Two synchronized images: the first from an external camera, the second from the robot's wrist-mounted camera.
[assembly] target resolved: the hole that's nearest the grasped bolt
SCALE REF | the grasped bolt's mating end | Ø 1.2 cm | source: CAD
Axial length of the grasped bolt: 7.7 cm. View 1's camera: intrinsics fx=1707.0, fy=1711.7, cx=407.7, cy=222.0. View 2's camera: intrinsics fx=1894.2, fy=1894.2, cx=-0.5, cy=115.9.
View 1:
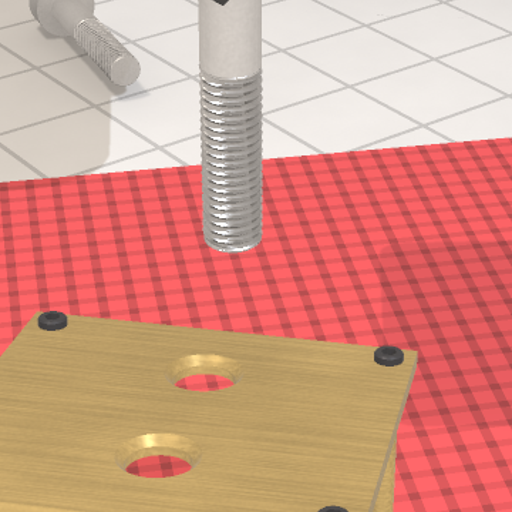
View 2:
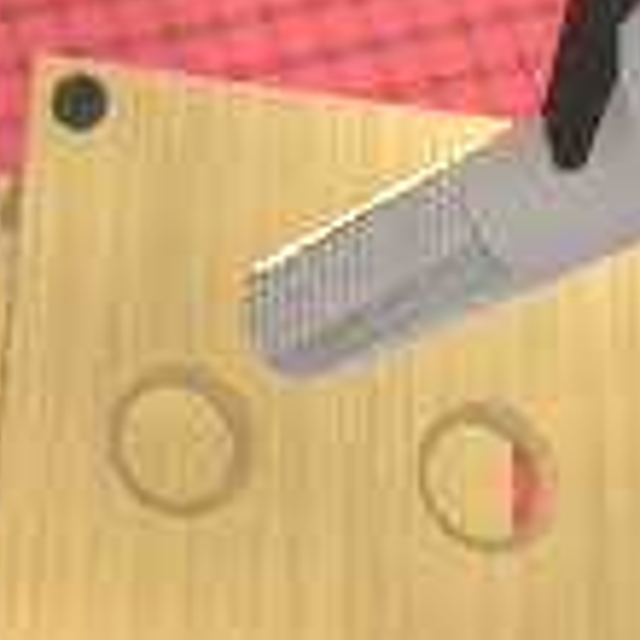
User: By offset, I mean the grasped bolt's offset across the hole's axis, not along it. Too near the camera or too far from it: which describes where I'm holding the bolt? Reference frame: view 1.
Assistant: Too near the camera.
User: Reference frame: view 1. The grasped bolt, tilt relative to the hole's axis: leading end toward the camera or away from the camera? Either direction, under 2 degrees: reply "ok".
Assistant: Away
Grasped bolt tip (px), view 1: (232, 237)
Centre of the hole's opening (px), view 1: (204, 372)
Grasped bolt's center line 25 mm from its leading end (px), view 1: (231, 128)
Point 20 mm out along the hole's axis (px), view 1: (204, 284)
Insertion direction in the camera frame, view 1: [-0.04, 0.92, 0.38]
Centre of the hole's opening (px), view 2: (182, 439)
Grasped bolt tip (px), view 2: (294, 317)
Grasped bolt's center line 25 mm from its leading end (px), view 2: (435, 249)
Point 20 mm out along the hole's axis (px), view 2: (231, 406)
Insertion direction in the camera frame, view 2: [-0.15, 0.32, 0.94]
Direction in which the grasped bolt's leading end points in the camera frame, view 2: [-0.32, 0.32, 0.89]
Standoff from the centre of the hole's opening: 32.1 mm
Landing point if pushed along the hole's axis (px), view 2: (208, 383)
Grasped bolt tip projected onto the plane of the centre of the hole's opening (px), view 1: (232, 381)
